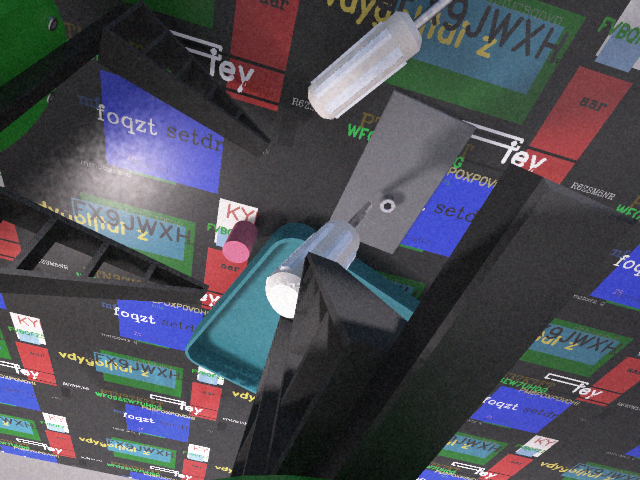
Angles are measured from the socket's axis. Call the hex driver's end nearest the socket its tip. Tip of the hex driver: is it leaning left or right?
Right.

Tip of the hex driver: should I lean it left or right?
Left.

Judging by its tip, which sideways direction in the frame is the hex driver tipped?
Right

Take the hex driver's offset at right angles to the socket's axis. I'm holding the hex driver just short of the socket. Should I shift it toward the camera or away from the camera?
I should shift it away from the camera.

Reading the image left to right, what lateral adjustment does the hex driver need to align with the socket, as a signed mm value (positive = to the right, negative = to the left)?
+10.5 mm

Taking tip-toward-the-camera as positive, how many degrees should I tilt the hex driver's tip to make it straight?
11.4 degrees
